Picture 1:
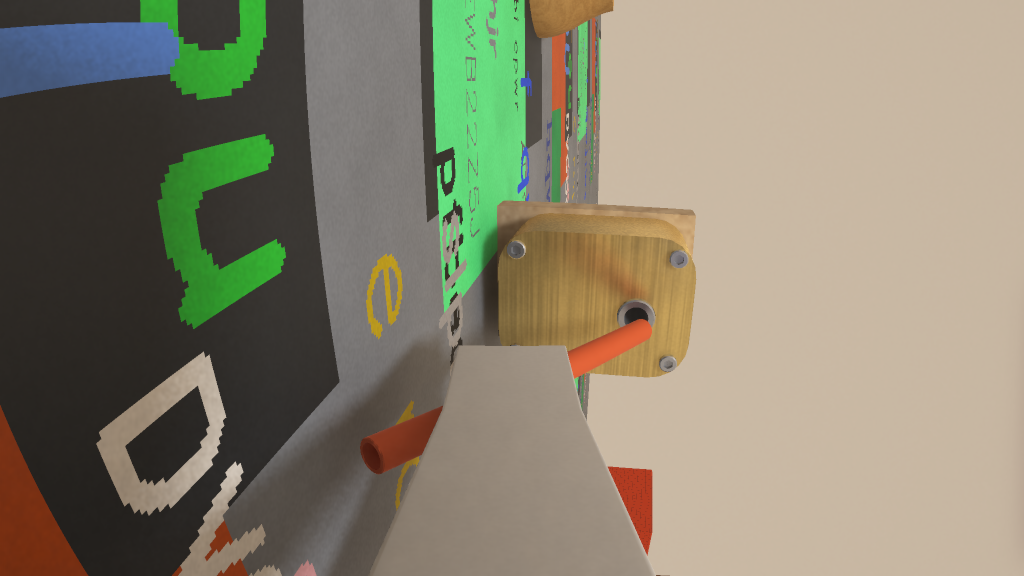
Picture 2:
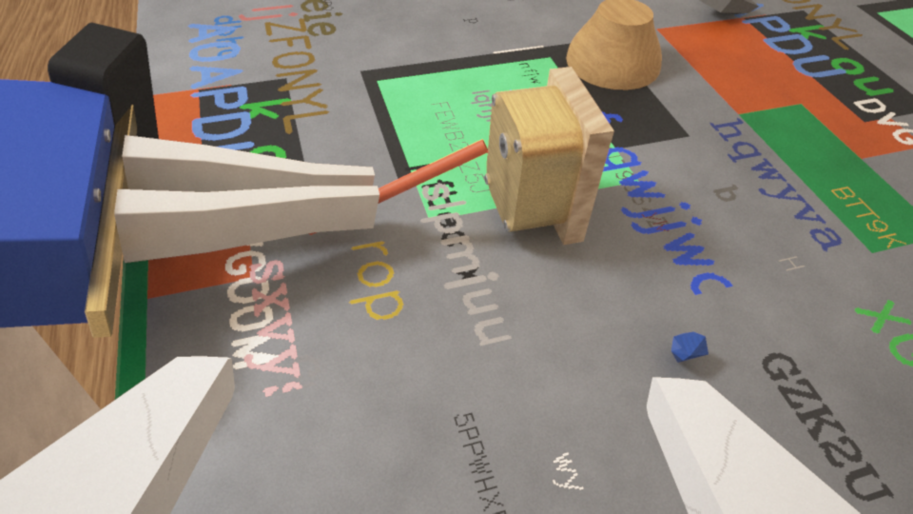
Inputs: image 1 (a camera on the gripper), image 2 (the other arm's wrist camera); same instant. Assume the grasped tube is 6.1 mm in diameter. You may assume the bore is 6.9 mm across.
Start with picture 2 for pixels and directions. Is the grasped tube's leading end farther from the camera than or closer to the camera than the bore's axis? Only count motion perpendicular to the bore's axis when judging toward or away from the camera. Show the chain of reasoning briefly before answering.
Picture 2: tip at [485, 145], bore at [502, 146]
Picture 1: tip at [641, 330], bore at [636, 318]
Let g be the gap along the axis, d the offset away from picture 2's camera, and s the offset downward in picture 2
s ≈ -1.1 mm
In picture 2 it looks 7.1 mm out along the axis: 0.96 g + 0.28 d = 7.1
In picture 1 it looks 3.1 mm out along the axis: 0.37 g - 0.76 d + 0.53 s = 3.1
Solving: g = 7.7 mm, d = -1.1 mm
So: Closer

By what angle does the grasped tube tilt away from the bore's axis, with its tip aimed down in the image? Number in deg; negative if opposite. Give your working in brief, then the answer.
Tip at [485, 145]
30 mm back along its center line: [422, 175]
If it were straight, that would be at [415, 155]
The difference has a component of 21.3 px down in the image
At about 2.41 px/mm, that's 21.3 / 2.41 = 8.8 mm
Its rear end leans asin(8.8 / 30) = 17° that way, so its tip points up in the image
So: -17

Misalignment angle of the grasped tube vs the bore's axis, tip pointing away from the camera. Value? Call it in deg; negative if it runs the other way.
-23
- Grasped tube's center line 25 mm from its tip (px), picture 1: [594, 353]
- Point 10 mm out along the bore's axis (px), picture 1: [636, 332]
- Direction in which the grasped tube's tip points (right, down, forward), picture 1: [0.63, -0.16, 0.76]
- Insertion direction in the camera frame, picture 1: [0.20, -0.32, 0.93]
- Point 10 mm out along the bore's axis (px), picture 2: [480, 149]
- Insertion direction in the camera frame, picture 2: [0.97, -0.16, 0.19]
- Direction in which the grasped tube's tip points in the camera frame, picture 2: [0.89, -0.38, -0.25]
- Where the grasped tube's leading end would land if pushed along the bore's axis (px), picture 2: [503, 143]
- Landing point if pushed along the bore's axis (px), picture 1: [641, 319]

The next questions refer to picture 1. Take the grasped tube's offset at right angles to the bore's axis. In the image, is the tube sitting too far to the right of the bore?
Yes

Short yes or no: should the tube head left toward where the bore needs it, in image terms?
Yes
